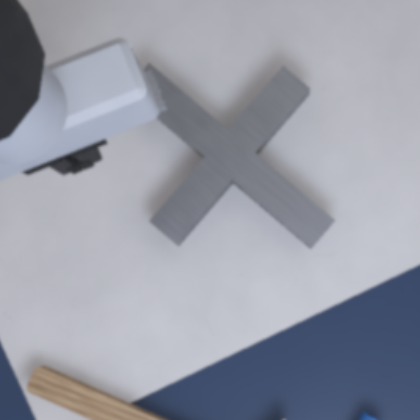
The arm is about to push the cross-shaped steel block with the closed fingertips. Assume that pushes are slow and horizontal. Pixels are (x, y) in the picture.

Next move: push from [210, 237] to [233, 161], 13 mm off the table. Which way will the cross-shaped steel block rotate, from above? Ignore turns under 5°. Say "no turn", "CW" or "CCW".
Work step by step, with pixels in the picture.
In the picture, it goes mostly up.
The center of mass is at [230, 156].
The push's line passes through the center of mass.
Pushing up, through the center of mass, slides it with almost no turn.
Answer: no turn
